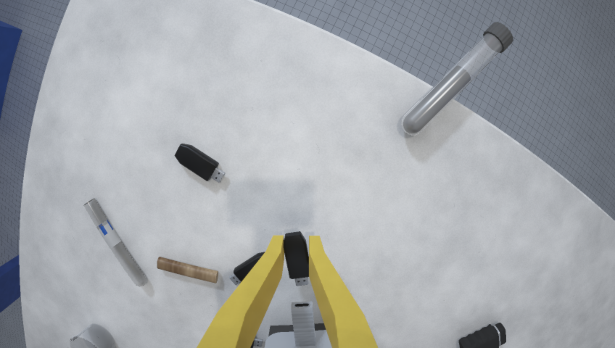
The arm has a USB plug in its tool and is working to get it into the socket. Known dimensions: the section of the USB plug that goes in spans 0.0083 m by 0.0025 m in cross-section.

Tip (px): (302, 284)
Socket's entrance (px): (301, 305)
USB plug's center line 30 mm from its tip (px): (294, 242)
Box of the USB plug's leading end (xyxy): [295, 283, 308, 286]
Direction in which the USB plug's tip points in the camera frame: [0.15, 0.97, 0.20]
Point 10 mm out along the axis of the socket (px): (300, 292)
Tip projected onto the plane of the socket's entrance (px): (303, 300)
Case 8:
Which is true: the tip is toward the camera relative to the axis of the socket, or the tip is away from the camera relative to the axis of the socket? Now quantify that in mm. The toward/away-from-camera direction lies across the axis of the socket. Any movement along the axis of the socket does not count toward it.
Away, 5.5 mm
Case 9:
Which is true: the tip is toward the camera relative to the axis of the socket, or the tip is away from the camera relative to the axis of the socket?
Away
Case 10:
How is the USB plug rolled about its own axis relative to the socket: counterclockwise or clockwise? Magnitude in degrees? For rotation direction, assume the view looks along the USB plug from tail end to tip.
Can't tell exactly from this view: probably between 9.0° clockwise and 23.0° counterclockwise. I'd look again from closer, or from another side.
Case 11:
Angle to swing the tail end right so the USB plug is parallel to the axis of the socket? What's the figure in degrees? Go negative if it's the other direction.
+4.6
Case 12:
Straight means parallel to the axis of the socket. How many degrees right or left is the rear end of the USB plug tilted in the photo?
4.6° left.
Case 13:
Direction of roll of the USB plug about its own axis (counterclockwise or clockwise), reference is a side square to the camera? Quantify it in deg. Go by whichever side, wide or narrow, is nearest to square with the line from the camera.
Unclear from this view: probably between 30.0° clockwise and 2.0° counterclockwise. A closer look or another angle would help.
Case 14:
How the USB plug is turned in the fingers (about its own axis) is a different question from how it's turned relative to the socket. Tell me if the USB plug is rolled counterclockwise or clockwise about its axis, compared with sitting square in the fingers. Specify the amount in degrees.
Can't tell exactly from this view: somewhere between 7.0° clockwise and 25.0° counterclockwise. A closer look or another angle would help.
